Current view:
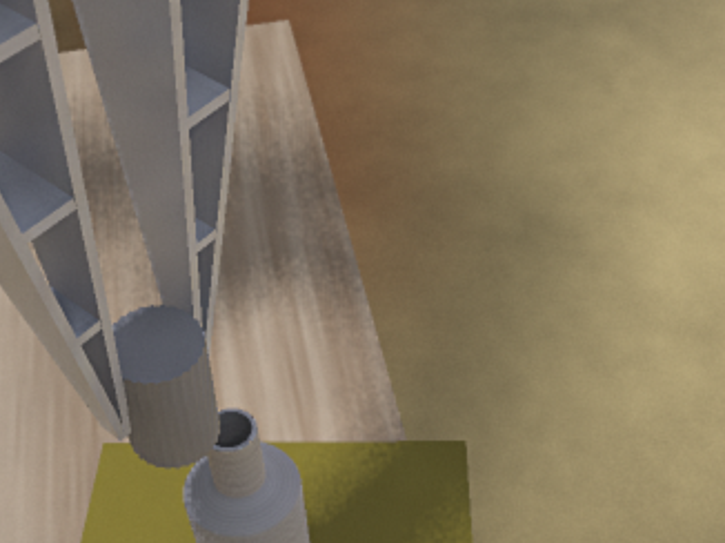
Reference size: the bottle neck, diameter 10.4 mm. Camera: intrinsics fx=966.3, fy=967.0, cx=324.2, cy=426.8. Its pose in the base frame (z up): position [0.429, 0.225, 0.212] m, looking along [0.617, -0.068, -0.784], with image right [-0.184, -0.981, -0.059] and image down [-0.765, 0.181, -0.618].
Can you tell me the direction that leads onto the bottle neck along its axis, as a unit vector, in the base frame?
[0.00, 0.00, -1.00]
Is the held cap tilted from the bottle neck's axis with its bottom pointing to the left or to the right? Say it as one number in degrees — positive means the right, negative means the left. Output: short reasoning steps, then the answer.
Bottom at (174, 430)
20 mm back along its center line: (157, 358)
If it were straight, that would be at (152, 353)
The difference has a component of 4.3 px to the right
At about 6.34 px/mm, that's 4.3 / 6.34 = 0.7 mm
Its tail end leans asin(0.7 / 20) = 2° that way, so its bottom points to the left
So: -2
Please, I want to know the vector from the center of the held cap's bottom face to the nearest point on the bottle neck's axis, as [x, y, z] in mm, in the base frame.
[4.2, -9.2, 0.0]
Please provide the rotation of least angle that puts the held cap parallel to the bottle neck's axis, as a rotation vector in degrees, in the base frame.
[-2, 4, 0]
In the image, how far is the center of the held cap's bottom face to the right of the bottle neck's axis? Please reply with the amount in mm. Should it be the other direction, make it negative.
-9.5
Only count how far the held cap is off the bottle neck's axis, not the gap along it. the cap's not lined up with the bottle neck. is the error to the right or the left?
to the left
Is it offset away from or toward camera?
Toward
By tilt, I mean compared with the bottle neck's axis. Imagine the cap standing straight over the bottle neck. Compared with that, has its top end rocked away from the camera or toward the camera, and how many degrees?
Toward the camera, 4 degrees.
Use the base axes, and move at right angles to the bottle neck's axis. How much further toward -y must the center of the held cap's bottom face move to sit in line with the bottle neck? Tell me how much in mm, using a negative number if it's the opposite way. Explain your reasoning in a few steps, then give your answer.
Move to the right ≈ 9.5 mm, along [0.09, -1.00, 0.00]
Move further from the camera ≈ 3.4 mm, along [1.00, 0.09, 0.00]
y: 9.5 × -1.0 + 3.4 × 0.09 = -9.2 mm
So: 9.2
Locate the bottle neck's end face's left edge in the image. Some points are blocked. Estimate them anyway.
(201, 436)
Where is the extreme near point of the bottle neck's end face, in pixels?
(235, 450)
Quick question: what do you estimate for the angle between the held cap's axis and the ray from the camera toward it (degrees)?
36°
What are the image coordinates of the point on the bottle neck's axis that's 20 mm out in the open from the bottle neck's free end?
(213, 356)
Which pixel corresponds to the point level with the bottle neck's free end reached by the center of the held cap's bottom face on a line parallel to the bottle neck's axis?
(182, 456)
